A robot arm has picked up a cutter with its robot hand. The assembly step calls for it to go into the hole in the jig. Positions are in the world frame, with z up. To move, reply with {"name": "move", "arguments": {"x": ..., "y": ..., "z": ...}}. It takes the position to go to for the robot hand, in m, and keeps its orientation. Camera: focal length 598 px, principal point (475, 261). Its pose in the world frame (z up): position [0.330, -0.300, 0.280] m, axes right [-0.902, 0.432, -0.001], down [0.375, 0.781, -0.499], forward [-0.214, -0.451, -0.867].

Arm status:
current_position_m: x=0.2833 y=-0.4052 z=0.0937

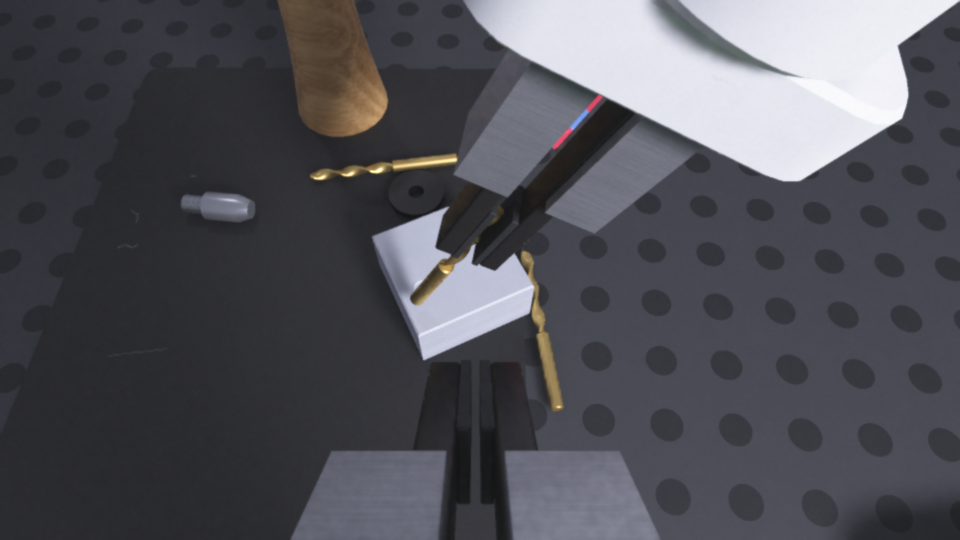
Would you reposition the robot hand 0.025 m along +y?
{"name": "move", "arguments": {"x": 0.2833, "y": -0.3802, "z": 0.0937}}

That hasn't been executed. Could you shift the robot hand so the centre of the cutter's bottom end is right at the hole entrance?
{"name": "move", "arguments": {"x": 0.2775, "y": -0.4133, "z": 0.0864}}
